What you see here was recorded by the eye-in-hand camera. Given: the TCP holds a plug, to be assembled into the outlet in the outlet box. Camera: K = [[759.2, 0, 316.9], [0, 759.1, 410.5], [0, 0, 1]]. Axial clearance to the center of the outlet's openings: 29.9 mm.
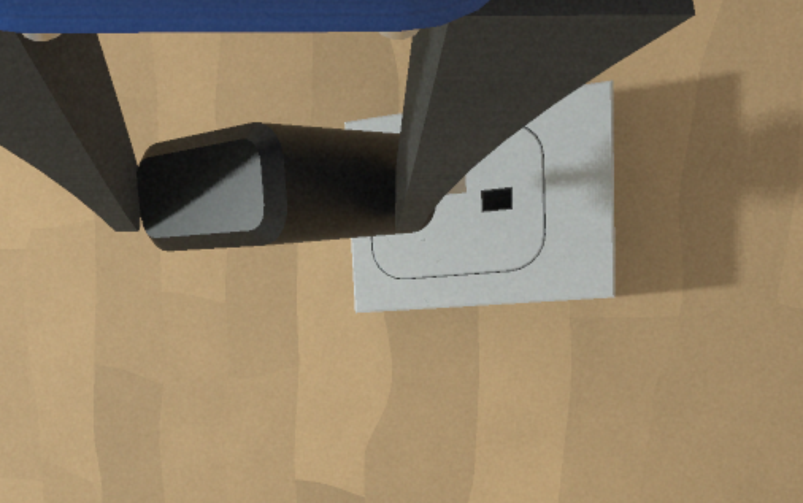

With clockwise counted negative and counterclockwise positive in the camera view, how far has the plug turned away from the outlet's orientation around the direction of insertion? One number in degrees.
-3°
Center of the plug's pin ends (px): [411, 189]
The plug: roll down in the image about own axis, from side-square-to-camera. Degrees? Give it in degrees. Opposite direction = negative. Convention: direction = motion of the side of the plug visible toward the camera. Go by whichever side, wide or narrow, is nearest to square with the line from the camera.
-4
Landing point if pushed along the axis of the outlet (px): [439, 203]
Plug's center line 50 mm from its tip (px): [251, 191]
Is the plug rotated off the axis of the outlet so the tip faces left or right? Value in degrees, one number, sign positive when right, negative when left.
21
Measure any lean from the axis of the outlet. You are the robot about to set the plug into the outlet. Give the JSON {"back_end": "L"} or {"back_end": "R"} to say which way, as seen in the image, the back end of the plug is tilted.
{"back_end": "L"}
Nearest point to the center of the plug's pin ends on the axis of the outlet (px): [428, 190]
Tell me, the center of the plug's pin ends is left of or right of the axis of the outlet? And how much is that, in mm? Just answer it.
Left, 3.7 mm
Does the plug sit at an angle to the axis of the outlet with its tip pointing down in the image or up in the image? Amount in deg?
Up, 6 degrees
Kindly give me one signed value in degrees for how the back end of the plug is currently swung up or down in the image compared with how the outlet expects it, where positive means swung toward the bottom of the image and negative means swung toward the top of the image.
+6°
